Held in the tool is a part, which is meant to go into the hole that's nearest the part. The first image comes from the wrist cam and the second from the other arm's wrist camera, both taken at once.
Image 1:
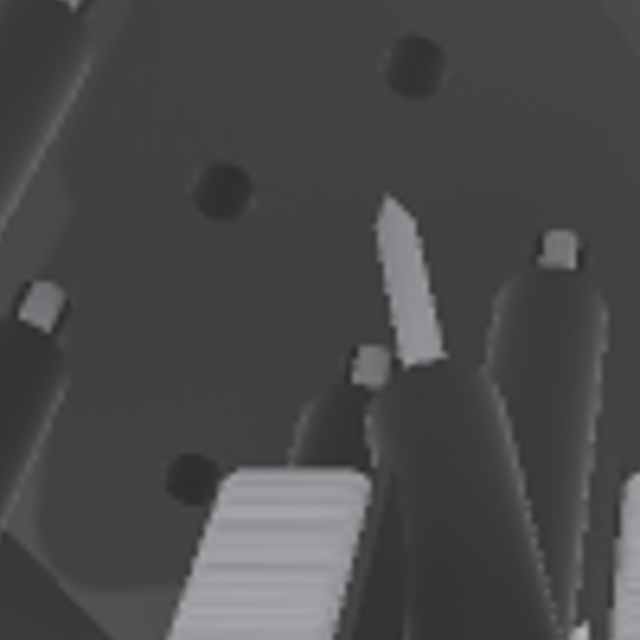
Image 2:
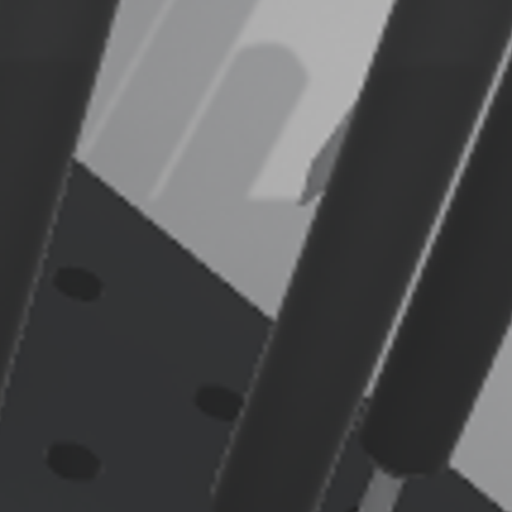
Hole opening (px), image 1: (415, 68)
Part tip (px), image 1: (389, 198)
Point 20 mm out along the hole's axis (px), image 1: (375, 211)
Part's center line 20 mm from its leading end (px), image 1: (432, 404)
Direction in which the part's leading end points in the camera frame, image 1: [-0.21, -0.65, 0.73]
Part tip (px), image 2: (300, 205)
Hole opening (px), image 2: (219, 402)
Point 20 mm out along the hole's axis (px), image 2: (304, 170)
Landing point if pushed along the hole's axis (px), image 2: (226, 406)
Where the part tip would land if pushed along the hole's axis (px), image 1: (423, 74)
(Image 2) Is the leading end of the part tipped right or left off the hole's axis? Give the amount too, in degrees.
Unclear from this view: probably between 39.0 degrees left and 9.0 degrees left. I'd look again from closer, or from another side.
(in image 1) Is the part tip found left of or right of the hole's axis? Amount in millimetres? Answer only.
0.5 mm right
